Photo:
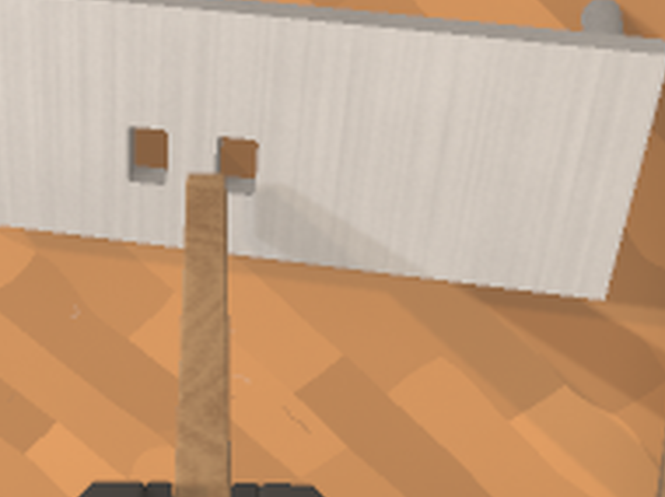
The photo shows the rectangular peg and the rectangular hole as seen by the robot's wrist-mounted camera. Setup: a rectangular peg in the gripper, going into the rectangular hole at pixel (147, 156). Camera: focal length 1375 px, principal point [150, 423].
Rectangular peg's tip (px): [206, 200]
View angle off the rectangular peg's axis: 26.9°
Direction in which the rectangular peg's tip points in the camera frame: [0.04, -0.59, 0.81]
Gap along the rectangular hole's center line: 8.4 mm
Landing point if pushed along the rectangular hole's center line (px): [217, 169]
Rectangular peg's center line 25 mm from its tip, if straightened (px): [168, 307]

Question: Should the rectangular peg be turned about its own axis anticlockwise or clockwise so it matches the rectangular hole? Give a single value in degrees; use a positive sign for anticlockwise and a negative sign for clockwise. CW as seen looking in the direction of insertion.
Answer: -2.0

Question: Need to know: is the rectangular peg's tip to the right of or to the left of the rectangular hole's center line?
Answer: Right

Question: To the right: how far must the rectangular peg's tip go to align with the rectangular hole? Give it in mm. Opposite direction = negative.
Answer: -9.2

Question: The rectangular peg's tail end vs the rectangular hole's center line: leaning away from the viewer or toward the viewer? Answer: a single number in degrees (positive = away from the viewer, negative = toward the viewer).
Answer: -5.3

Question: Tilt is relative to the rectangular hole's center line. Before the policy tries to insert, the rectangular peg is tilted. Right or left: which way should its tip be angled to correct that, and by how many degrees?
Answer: Right, 8.2 degrees
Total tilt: 9.8°
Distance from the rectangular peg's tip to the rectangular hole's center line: 9.5 mm
